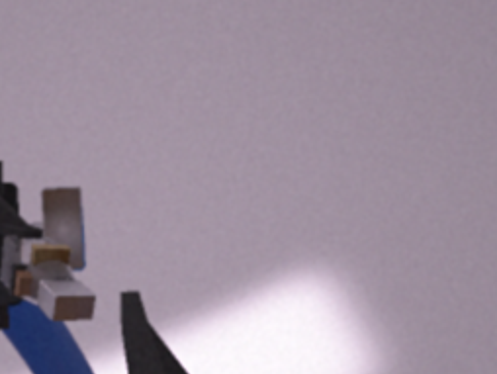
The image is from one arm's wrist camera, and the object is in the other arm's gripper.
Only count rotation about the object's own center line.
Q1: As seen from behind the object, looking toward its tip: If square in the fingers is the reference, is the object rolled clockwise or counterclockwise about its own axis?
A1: Counterclockwise
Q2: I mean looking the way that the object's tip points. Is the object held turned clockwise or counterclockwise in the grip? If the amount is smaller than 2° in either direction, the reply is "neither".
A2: Counterclockwise
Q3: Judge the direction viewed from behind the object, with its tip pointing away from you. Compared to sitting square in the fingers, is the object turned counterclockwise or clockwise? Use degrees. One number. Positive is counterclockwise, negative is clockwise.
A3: 5
